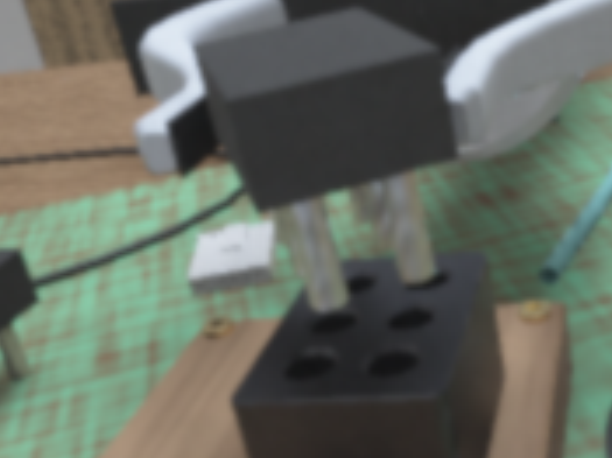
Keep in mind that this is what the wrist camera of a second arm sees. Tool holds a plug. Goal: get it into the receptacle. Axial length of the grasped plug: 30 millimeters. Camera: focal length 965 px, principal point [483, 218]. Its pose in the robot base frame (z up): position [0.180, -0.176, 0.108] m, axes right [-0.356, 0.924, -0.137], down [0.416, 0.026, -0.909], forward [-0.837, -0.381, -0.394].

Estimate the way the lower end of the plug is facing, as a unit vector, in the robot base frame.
[0.00, 0.02, -1.00]
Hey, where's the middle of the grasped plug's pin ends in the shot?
[351, 255]
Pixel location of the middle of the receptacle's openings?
[371, 317]
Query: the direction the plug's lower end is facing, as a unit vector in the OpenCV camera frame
[0.15, 0.91, 0.39]
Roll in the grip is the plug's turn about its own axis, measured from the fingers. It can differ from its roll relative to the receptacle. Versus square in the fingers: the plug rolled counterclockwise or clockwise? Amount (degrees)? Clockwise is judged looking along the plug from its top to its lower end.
counterclockwise, 30°
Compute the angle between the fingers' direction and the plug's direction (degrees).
90°
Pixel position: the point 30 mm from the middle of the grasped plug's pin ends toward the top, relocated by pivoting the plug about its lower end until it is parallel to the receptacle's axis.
[306, 47]
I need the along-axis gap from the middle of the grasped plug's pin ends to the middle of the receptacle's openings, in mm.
12.2 mm
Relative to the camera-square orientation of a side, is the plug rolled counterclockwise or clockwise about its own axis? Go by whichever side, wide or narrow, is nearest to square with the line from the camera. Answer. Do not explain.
counterclockwise
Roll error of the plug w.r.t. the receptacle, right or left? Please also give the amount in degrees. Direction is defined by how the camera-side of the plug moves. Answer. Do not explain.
right, 30°
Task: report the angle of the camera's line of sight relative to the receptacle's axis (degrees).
62°
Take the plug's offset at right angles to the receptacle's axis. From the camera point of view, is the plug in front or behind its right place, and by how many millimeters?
In front, 3.4 mm
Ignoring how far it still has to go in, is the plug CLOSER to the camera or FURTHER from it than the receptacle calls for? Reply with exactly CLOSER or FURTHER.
CLOSER
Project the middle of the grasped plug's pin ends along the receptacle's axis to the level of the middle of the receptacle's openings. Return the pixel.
[367, 329]
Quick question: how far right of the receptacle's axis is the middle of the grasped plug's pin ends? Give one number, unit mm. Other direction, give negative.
-1.0
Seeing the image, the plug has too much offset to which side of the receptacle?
The left
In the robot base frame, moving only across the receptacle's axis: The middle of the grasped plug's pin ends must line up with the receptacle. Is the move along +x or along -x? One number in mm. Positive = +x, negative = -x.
-3.3
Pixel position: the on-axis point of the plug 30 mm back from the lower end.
[303, 47]
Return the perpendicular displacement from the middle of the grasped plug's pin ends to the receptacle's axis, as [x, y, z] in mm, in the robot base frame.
[-3.3, -1.0, 0.0]
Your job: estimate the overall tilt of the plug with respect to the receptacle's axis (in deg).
1°
